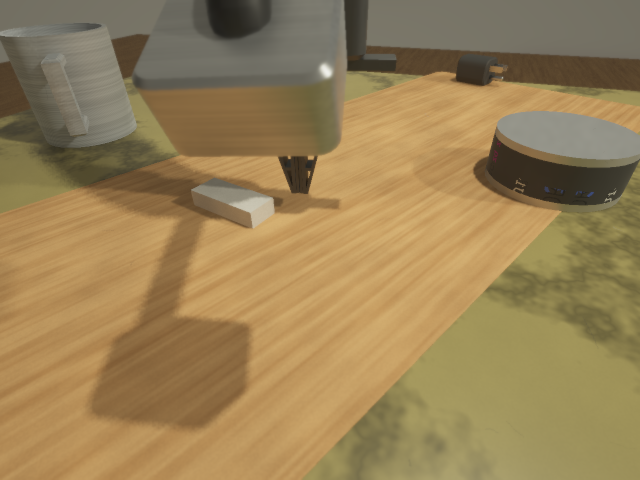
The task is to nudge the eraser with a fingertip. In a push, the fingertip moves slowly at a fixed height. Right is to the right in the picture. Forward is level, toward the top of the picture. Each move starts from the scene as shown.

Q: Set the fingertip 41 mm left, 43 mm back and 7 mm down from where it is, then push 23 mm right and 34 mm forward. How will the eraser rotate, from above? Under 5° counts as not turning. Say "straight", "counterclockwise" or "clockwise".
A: counterclockwise

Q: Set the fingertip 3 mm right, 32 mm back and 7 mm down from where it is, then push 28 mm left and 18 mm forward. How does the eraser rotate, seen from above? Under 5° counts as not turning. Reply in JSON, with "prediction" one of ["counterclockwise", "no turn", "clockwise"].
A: {"prediction": "no turn"}

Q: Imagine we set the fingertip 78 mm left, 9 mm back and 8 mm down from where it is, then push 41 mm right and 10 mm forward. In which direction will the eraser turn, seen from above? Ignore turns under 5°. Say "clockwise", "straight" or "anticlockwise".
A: clockwise
